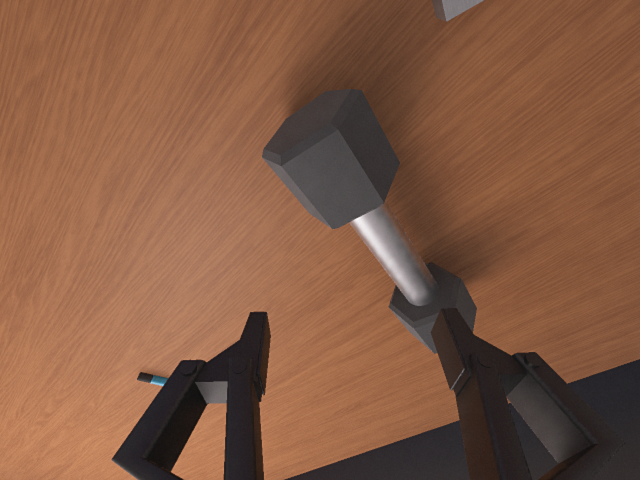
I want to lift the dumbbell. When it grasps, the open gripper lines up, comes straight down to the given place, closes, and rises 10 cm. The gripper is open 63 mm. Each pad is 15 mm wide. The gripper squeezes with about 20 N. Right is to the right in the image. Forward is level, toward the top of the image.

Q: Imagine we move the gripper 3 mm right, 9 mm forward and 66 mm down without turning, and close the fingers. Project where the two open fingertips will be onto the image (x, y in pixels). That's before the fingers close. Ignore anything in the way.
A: [284, 203] and [406, 203]

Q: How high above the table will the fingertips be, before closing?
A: 34 mm

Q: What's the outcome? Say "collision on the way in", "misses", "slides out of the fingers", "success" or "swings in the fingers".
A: slides out of the fingers

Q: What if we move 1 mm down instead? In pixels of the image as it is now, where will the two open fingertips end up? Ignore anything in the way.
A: [269, 320] and [434, 317]

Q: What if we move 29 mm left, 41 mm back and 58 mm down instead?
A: [236, 281] and [341, 279]
